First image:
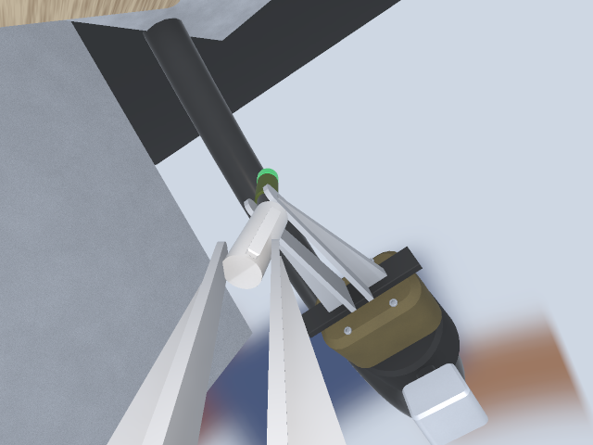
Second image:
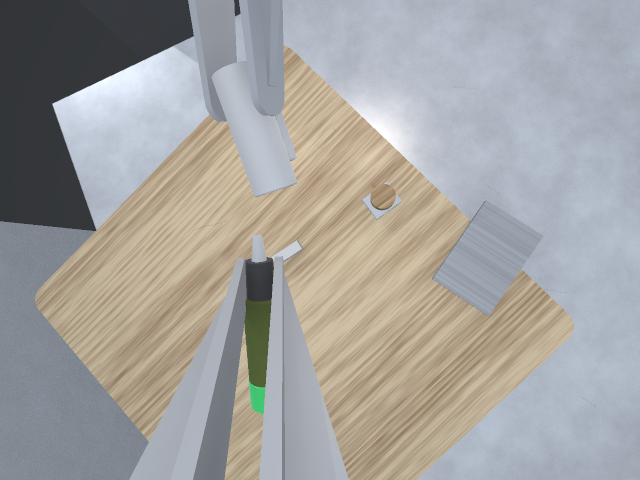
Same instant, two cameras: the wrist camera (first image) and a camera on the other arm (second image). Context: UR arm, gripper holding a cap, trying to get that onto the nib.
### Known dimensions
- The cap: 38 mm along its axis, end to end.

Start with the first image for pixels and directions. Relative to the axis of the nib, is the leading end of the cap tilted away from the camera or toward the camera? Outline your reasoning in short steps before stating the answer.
Leading end at (271, 216)
30 mm back along its center line: (248, 258)
If it were straight, that would be at (270, 251)
The difference has a component of 9.6 px away from the camera
At about 2.48 px/mm, that's 9.6 / 2.48 = 3.9 mm
Its back end leans asin(3.9 / 30) = 7° that way, so its leading end points toward the camera
Final answer: Toward
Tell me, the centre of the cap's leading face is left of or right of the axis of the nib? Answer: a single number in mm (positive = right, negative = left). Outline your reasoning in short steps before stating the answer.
Leading end at (271, 216), nib at (265, 218)
Gap along the axis ≈ 13.4 mm
Pushed straight on, it lands at (271, 203)
Its miss has a component of 5.5 px right
Scale that way ≈ 2.19 px/mm
Offset = 5.5 / 2.19 = 2.5 mm
Final answer: 2.5
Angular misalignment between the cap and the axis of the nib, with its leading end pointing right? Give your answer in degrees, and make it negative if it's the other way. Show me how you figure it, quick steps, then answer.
Leading end at (271, 216)
30 mm back along its center line: (248, 258)
If it were straight, that would be at (270, 251)
The difference has a component of 22.0 px left
At about 2.88 px/mm, that's 22.0 / 2.88 = 7.6 mm
Its back end leans asin(7.6 / 30) = 15° that way, so its leading end points right
Final answer: 15
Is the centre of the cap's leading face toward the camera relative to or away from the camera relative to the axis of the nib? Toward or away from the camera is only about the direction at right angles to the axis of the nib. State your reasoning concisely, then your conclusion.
The first image: leading end at (271, 216), nib at (265, 218)
The second image: leading end at (276, 190), nib at (257, 235)
Let g be the gap along the axis, d the offset away from the first image's camera, and s the offset to the right in the first image
s ≈ 2.5 mm
In the first image it looks -1.0 mm out along the axis: 0.42 g + 0.91 d - 0.02 s = -1.0
In the second image it looks 13.8 mm out along the axis: 0.98 g - 0.12 d - 0.13 s = 13.8
Solving: g = 13.5 mm, d = -7.3 mm
Final answer: Toward
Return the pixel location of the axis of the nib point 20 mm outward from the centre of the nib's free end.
(264, 238)
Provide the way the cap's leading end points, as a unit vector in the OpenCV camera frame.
[0.21, -0.52, 0.83]
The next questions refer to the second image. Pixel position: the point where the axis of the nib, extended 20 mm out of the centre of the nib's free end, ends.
(252, 170)
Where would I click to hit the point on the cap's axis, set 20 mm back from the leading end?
(254, 128)
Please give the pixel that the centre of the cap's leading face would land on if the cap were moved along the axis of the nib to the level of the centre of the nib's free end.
(279, 232)
